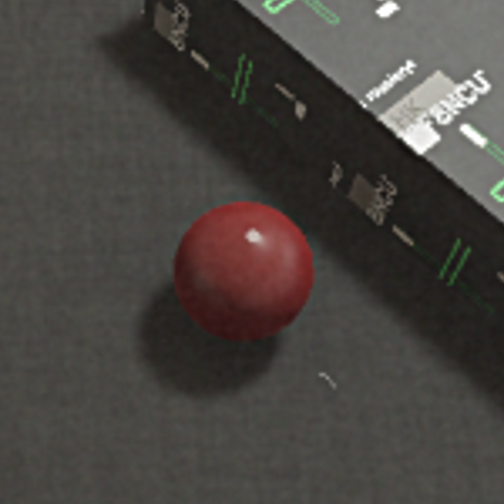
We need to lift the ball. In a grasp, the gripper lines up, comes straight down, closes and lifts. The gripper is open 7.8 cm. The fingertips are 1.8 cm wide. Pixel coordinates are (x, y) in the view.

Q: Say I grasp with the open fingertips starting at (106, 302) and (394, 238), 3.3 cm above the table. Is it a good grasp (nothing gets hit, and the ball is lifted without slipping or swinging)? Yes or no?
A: No
